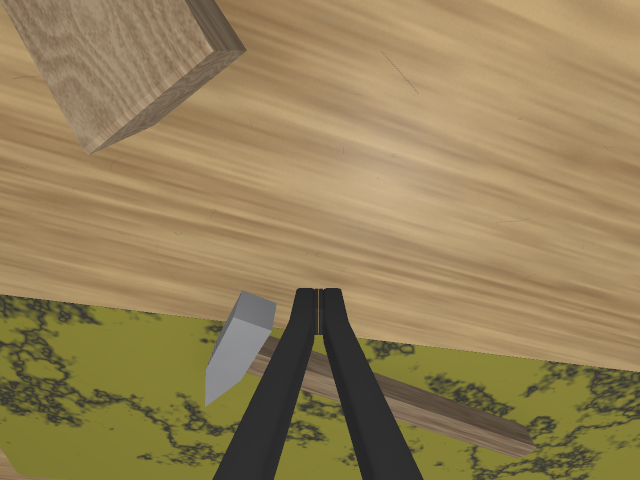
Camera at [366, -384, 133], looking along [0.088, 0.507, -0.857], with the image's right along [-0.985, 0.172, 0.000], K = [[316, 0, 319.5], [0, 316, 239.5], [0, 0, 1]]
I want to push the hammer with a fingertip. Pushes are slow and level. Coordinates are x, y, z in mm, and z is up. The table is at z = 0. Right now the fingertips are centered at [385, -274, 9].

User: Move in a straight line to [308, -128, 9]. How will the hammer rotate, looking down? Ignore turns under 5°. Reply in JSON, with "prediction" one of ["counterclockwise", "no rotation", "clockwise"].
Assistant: {"prediction": "clockwise"}
